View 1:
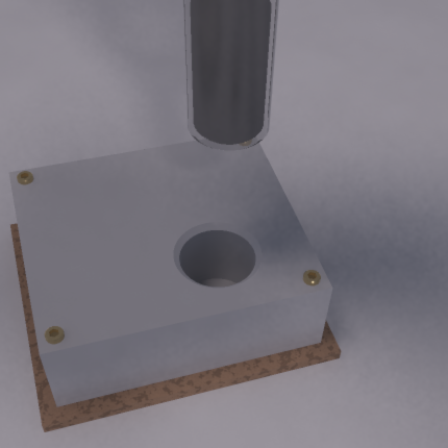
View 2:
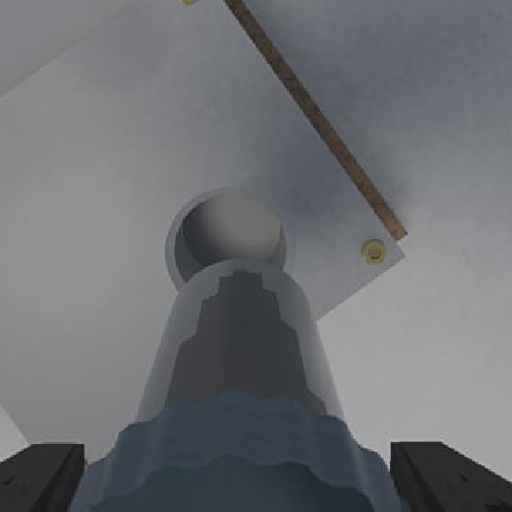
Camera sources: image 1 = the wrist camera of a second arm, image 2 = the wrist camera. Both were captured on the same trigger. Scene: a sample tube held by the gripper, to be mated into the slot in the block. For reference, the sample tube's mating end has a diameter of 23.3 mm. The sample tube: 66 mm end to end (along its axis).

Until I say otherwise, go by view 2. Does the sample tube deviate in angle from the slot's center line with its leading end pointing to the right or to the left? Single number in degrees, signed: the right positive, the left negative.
0.4
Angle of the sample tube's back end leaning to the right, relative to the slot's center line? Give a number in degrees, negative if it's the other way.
-0.4
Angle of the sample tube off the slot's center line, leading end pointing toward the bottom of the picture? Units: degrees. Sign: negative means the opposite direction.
0.0
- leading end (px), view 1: (228, 126)
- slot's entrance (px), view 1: (217, 253)
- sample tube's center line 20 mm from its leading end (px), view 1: (229, 64)
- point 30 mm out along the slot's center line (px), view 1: (218, 189)
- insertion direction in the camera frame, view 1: [-0.04, 0.62, 0.78]
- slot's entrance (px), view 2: (230, 251)
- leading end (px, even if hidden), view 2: (241, 330)
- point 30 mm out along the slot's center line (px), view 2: (228, 288)
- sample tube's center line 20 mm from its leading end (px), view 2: (240, 384)
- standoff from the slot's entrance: 54.3 mm
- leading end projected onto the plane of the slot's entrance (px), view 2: (241, 250)
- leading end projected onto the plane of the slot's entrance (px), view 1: (224, 255)
